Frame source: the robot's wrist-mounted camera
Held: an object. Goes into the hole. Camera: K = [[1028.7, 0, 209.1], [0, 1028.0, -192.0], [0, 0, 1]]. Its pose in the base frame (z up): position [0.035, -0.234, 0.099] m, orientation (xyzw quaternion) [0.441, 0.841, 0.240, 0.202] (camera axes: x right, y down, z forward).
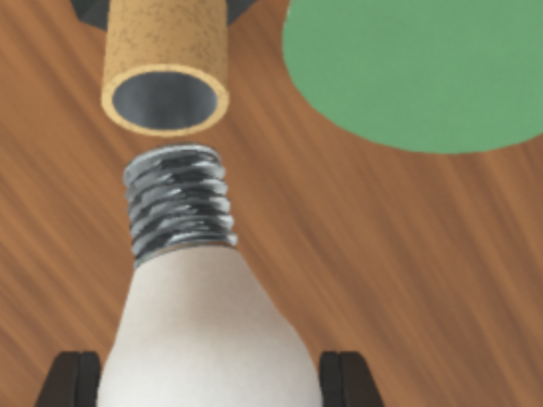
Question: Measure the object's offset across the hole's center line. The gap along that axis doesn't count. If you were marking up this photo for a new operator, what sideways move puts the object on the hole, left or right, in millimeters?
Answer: Left, 1 mm
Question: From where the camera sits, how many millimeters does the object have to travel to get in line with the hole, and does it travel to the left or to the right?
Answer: 1 mm, to the left
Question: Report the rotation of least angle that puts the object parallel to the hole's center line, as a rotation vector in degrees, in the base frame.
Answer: [12, -1, 0]
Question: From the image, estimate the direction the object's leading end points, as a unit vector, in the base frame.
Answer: [-0.02, -0.36, -0.93]
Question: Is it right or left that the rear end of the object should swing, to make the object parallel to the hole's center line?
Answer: Left
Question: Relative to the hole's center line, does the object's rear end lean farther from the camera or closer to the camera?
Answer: Farther
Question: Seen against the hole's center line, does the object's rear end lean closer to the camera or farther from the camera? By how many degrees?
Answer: Farther, 6.5°
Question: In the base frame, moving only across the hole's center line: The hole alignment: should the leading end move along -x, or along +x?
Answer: +x
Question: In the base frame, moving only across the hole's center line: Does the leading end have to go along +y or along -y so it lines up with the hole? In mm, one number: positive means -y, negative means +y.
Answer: -1
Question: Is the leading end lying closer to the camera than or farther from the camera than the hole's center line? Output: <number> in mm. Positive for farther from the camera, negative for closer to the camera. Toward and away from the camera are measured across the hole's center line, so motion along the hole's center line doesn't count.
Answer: -4
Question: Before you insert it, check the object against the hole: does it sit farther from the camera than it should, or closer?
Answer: Closer
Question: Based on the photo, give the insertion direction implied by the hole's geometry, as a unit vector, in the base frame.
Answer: [0.00, -0.15, -0.99]
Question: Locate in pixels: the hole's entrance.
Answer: (164, 101)
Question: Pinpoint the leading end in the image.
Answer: (172, 163)
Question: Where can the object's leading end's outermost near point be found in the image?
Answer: (174, 141)
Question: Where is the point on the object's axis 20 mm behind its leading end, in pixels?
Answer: (199, 346)
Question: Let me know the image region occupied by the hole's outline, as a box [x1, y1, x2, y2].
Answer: [112, 70, 217, 130]
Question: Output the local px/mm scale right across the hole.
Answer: 7.8
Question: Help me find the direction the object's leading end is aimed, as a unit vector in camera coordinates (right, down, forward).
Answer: [-0.17, -0.73, 0.66]
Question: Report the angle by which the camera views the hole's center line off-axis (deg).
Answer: 56.8°
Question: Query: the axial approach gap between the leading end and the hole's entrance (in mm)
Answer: 11 mm
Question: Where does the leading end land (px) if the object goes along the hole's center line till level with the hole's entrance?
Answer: (174, 84)
